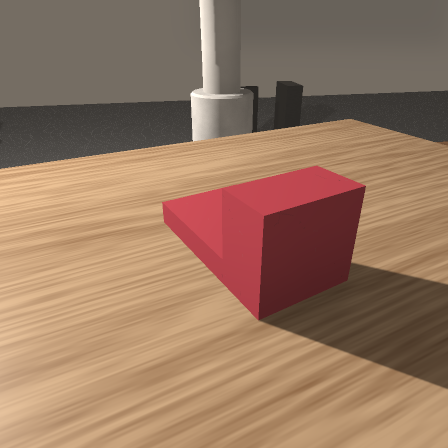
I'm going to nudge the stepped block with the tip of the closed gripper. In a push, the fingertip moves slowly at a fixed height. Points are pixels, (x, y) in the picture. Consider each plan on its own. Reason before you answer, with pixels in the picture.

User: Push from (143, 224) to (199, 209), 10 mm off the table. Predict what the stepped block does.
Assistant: Center of mass: (261, 232)
Looking along the push, its line passes 49 mm left of the center of mass.
Pushing on the left turns it clockwise.
Answer: It slides, and turns clockwise by about 25° (seen from above).

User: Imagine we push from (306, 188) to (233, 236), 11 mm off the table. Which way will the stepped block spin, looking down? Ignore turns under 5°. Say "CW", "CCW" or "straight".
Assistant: Center of mass: (261, 232)
Looking along the push, its line passes 14 mm right of the center of mass.
Pushing on the right turns it counterclockwise.
Answer: CCW

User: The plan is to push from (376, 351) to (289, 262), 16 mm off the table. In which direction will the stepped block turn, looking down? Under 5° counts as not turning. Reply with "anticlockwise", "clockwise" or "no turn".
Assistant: Center of mass: (261, 232)
Looking along the push, its line passes 1 mm left of the center of mass.
That leaves almost no lever to turn it.
Answer: no turn

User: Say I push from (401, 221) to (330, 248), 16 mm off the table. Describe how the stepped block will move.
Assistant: Center of mass: (261, 232)
Looking along the push, its line passes 27 mm left of the center of mass.
Pushing on the left turns it clockwise.
Answer: It slides, and turns clockwise by about 20° (seen from above).

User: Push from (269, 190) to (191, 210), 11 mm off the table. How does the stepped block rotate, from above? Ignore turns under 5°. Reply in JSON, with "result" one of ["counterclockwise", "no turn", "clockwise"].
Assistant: Center of mass: (261, 232)
Looking along the push, its line passes 50 mm right of the center of mass.
Pushing on the right turns it counterclockwise.
Answer: {"result": "counterclockwise"}

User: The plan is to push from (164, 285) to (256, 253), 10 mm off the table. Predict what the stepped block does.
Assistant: Center of mass: (261, 232)
Looking along the push, its line passes 6 mm right of the center of mass.
Pushing on the right turns it counterclockwise.
Answer: It slides, and turns counterclockwise by about 30° (seen from above).

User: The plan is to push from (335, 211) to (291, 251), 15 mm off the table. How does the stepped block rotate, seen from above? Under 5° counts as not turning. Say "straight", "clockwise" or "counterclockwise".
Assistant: Center of mass: (261, 232)
Looking along the push, its line passes 19 mm left of the center of mass.
Pushing on the left turns it clockwise.
Answer: clockwise

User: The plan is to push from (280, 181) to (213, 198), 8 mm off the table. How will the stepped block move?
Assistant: Center of mass: (261, 232)
Looking along the push, its line passes 63 mm right of the center of mass.
Pushing on the right turns it counterclockwise.
Answer: It slides, and turns counterclockwise by about 20° (seen from above).
